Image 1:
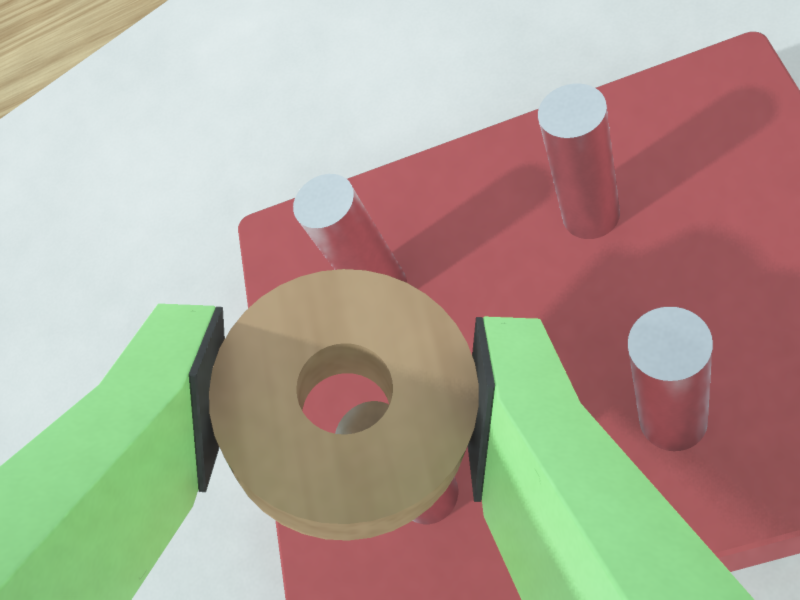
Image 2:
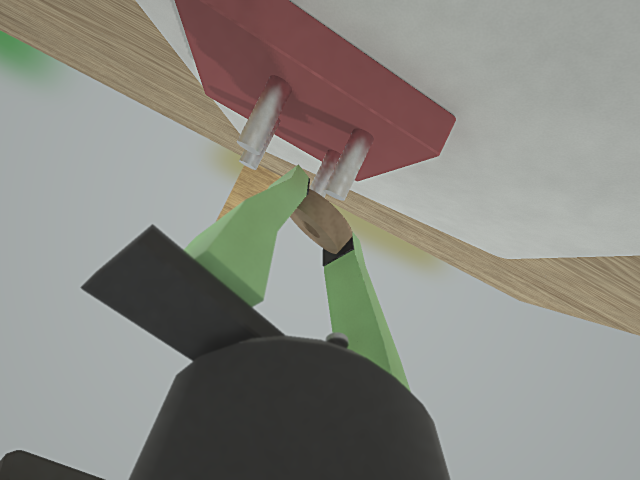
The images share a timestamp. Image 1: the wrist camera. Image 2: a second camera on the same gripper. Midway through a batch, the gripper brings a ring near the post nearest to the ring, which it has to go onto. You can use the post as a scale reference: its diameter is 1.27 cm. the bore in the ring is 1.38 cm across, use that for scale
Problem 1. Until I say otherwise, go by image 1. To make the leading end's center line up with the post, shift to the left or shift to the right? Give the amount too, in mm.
0.1 mm right
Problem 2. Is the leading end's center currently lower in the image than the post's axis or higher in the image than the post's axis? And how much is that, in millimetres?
0.1 mm higher
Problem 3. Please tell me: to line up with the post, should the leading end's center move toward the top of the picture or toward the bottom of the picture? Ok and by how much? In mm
0.1 mm down
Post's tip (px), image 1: [369, 437]
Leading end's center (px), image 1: [346, 414]
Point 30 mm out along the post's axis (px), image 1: [299, 369]
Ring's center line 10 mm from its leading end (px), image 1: [345, 392]
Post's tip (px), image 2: [334, 195]
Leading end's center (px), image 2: [325, 213]
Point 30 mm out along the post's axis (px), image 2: [309, 244]
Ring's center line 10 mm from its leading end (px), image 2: [313, 226]
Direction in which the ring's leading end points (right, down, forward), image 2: [0.67, -0.72, 0.20]
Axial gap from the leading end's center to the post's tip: 11.0 mm
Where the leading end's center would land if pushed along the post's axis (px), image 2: [334, 195]
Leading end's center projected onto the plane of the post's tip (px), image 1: [369, 436]
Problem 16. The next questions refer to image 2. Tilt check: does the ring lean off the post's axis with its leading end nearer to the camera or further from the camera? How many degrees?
10 degrees further
